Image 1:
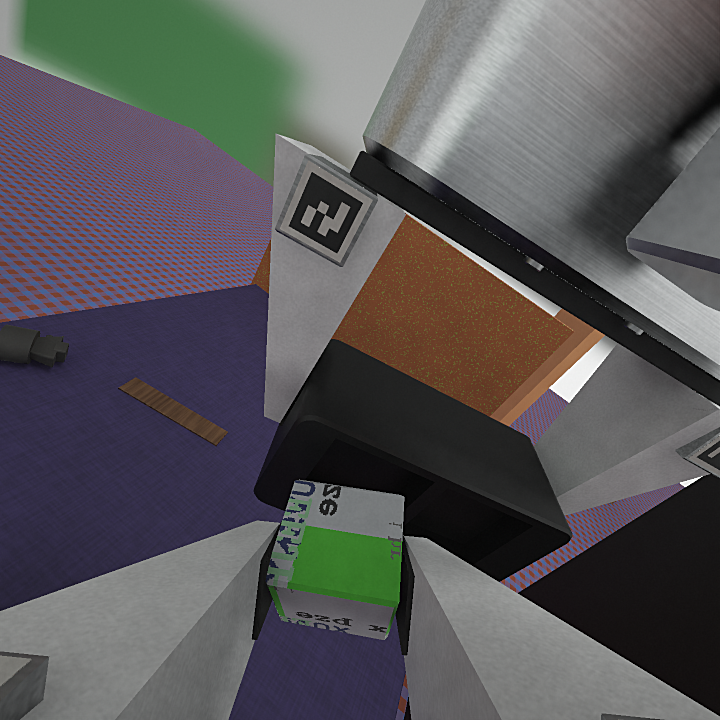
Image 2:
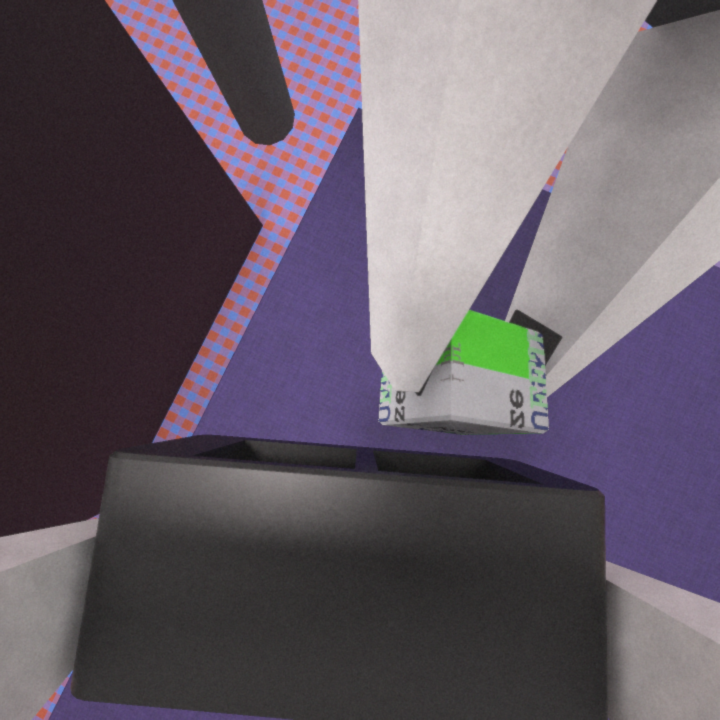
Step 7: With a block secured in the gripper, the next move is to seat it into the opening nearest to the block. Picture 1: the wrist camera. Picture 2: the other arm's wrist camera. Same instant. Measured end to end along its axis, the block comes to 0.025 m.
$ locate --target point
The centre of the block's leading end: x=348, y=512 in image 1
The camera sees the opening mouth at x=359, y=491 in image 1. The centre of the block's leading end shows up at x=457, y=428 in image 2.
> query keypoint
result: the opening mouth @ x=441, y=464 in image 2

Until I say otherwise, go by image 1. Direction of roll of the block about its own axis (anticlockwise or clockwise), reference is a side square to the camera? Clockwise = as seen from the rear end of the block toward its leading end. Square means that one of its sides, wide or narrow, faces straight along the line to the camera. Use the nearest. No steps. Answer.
Anticlockwise
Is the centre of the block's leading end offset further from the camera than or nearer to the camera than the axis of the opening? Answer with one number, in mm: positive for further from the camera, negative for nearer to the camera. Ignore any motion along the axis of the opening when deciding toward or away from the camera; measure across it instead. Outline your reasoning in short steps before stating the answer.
Image 1: leading end at x=348, y=512, opening at x=359, y=491
Image 2: leading end at x=457, y=428, opening at x=441, y=464
Let g be the gap along the axis, d the offset away from image 1's camera, and s the offset to the right in image 1
s ≈ -2.5 mm
In image 1 it looks 5.9 mm out along the axis: 0.81 g + 0.59 d + 0.01 s = 5.9
In image 2 it looks 8.8 mm out along the axis: 0.99 g + 0.11 d - 0.08 s = 8.8
Solving: g = 8.9 mm, d = -2.2 mm
=> -2.2
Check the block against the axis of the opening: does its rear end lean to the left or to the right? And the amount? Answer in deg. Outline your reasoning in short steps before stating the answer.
Leading end at x=348, y=512
20 mm back along its center line: x=335, y=591
If it were straight, that would be at x=340, y=588
The difference has a component of 4.7 px to the left
At about 4.15 px/mm, that's 4.7 / 4.15 = 1.1 mm
Its rear end leans asin(1.1 / 20) = 3° that way, so its leading end points to the right
=> 3° left
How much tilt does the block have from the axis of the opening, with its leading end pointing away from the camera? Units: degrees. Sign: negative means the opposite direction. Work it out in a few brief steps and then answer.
If it were straight, the block would be seen about 57° from end-on
It's seen about 64° from end-on
Its rear end leans 64 - 57 = 7° further from the camera, so its leading end points nearer to the camera
=> -7
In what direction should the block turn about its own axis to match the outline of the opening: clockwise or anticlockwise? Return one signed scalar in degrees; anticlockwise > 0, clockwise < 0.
-26
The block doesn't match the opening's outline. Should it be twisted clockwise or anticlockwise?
clockwise
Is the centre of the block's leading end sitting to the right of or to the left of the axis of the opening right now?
Left
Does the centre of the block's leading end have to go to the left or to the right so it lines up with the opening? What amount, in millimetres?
2.5 mm right
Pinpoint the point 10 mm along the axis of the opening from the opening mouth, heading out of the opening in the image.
x=356, y=521
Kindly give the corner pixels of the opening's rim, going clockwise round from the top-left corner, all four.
x=335, y=438, x=435, y=482, x=378, y=533, x=290, y=499
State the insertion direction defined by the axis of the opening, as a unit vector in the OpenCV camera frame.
[0.08, -0.55, 0.83]
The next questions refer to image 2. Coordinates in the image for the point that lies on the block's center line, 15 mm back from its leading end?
x=457, y=370
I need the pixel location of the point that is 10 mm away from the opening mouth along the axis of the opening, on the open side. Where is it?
x=443, y=423
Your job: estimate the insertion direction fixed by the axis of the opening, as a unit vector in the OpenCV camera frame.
[-0.08, 0.99, -0.13]
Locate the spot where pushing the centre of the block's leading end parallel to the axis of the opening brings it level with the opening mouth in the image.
x=455, y=465
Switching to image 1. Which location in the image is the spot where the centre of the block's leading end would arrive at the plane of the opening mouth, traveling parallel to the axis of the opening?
x=351, y=485
